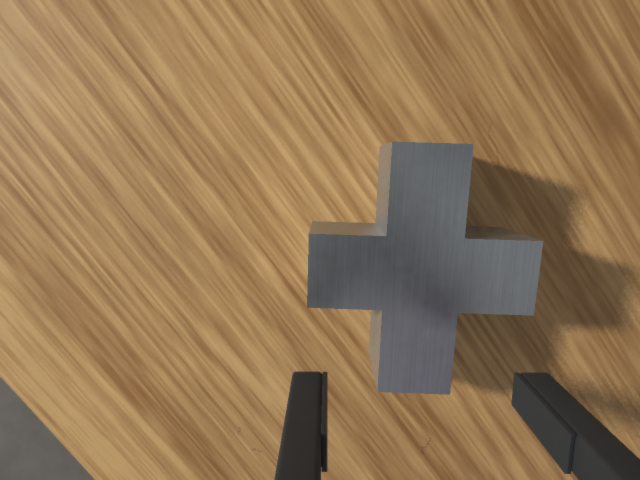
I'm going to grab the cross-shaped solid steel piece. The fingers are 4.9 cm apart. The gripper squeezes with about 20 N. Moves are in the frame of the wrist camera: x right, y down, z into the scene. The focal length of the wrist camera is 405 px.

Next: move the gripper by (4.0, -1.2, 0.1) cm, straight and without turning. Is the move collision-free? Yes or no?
Yes
